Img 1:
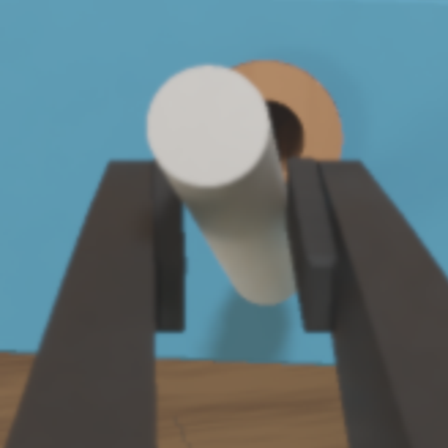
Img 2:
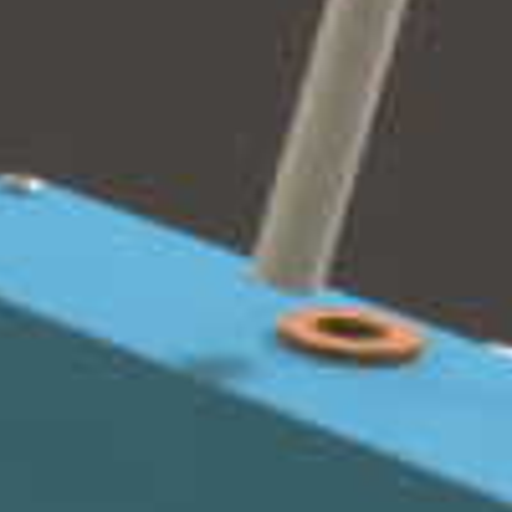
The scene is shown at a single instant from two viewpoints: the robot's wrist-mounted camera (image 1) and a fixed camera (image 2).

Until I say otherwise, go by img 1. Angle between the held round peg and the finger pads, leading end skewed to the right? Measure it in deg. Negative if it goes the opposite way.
6

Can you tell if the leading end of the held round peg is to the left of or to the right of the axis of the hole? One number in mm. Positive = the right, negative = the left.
0

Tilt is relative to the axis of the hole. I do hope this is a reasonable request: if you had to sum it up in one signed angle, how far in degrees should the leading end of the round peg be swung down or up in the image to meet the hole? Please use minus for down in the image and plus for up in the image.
+19°

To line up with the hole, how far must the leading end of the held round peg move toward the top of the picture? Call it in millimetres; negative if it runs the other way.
11

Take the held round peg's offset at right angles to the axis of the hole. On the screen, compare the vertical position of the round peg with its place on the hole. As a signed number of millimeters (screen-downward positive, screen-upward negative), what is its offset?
+11 mm

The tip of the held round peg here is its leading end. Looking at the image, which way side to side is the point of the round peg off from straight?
Right

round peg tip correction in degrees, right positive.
-4
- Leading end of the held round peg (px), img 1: [266, 266]
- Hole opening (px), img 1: [265, 138]
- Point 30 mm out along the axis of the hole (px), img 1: [272, 200]
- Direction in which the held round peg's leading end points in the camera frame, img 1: [0.11, 0.21, 0.97]
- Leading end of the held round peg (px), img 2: [282, 289]
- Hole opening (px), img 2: [351, 329]
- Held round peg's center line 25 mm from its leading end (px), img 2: [355, 40]
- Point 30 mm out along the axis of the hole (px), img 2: [387, 31]
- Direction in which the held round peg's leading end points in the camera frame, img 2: [-0.29, 0.96, -0.05]
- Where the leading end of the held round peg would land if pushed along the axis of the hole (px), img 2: [276, 344]
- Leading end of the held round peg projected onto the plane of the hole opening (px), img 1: [265, 253]

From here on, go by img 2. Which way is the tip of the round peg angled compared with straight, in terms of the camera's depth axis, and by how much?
Toward the camera, 18°

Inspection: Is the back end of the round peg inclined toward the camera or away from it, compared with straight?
The back end is inclined 18° away from the camera.
